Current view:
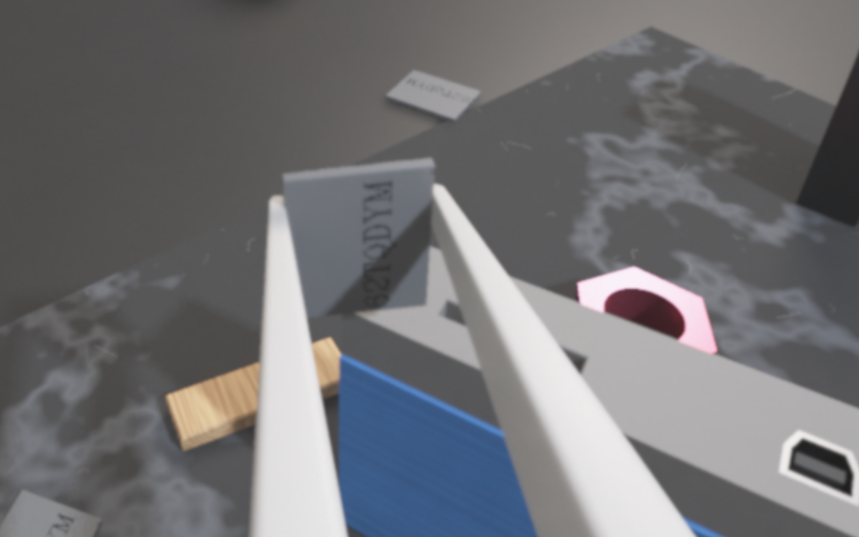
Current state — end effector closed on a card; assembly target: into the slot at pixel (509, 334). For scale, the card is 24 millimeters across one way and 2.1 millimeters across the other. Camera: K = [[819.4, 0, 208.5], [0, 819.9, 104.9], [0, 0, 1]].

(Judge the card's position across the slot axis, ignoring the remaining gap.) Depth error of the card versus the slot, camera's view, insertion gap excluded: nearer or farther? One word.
nearer
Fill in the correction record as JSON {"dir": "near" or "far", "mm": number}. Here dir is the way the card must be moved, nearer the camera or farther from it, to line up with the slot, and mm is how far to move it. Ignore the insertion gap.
{"dir": "far", "mm": 8.5}
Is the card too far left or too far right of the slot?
left
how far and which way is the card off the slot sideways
26.9 mm left
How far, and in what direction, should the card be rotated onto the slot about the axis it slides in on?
38 degrees clockwise
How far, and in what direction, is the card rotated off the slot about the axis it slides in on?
38 degrees counterclockwise
